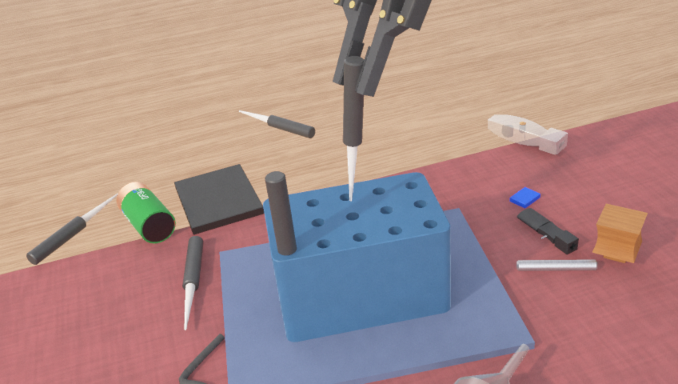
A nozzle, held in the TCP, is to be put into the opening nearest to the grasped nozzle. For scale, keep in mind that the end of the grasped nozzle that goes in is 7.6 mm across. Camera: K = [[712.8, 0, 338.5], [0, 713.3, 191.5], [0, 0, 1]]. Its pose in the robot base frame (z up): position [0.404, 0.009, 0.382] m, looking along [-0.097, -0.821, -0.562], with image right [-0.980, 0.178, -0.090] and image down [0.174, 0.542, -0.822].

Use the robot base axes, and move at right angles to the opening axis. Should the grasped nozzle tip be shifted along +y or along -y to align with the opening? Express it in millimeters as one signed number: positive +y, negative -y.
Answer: 5

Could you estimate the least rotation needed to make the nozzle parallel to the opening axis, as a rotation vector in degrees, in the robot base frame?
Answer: [2, 6, 0]

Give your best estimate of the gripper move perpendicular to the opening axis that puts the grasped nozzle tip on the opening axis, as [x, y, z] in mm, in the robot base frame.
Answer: [0.6, 4.9, 0.0]

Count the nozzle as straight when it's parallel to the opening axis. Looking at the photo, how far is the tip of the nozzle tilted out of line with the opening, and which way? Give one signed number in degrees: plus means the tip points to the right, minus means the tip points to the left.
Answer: -6°

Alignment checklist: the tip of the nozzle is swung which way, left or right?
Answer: left

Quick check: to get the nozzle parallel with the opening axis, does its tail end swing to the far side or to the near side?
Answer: Far side

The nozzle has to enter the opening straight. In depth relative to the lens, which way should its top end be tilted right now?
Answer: Away from the lens

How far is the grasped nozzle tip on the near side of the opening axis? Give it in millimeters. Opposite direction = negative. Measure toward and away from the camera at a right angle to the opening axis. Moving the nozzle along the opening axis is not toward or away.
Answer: -5

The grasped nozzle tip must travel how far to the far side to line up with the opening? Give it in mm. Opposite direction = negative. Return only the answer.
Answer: -5
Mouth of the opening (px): (352, 216)
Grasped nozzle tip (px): (350, 200)
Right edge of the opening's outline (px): (359, 215)
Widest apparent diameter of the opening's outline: 14 px
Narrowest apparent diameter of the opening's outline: 8 px
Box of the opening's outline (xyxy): [345, 212, 359, 220]
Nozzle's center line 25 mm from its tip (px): (351, 171)
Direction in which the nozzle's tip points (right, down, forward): [-0.01, 0.81, 0.58]
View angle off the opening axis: 54 degrees
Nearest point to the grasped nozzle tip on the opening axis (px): (351, 204)
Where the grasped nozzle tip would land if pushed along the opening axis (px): (352, 212)
